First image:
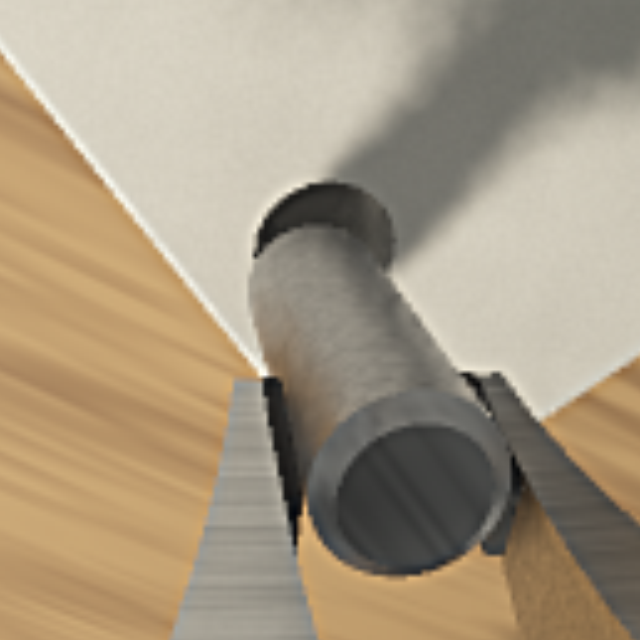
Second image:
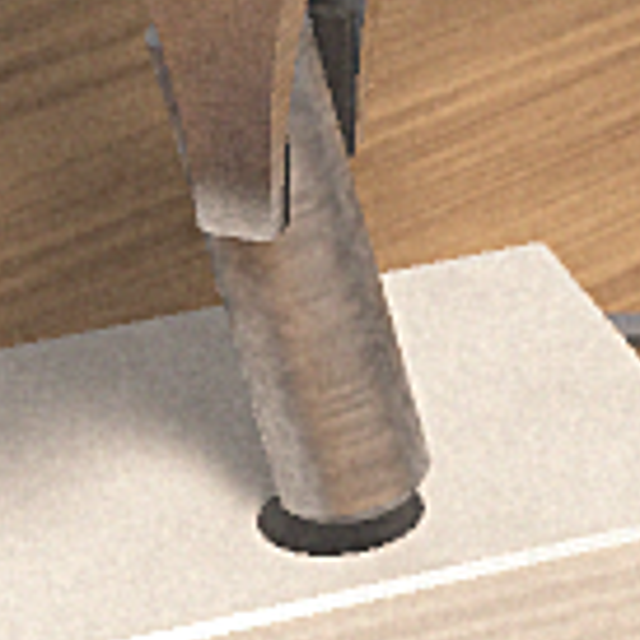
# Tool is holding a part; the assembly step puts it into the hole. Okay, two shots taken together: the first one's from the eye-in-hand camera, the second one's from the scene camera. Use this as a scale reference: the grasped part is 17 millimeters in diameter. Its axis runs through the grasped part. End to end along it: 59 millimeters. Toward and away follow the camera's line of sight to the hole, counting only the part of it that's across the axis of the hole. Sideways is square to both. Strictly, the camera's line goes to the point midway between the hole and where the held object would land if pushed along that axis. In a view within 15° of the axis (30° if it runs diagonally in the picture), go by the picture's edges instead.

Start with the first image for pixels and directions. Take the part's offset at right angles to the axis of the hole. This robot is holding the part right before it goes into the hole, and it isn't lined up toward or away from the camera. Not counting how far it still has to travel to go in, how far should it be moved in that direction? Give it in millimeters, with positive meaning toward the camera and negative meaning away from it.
+2.5 mm
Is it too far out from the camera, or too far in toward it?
Too far out from the camera, 2.5 mm.
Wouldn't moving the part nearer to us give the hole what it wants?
Yes
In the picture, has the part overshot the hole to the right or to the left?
It has overshot to the left.
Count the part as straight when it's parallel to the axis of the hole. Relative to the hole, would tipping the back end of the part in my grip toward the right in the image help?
No
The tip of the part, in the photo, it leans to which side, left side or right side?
left
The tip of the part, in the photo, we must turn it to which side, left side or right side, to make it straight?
right
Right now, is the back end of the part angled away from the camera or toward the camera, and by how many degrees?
Toward the camera, 10 degrees
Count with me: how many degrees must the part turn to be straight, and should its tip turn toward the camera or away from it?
10 degrees, toward the camera.
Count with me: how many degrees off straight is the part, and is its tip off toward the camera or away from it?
10 degrees, away from the camera.
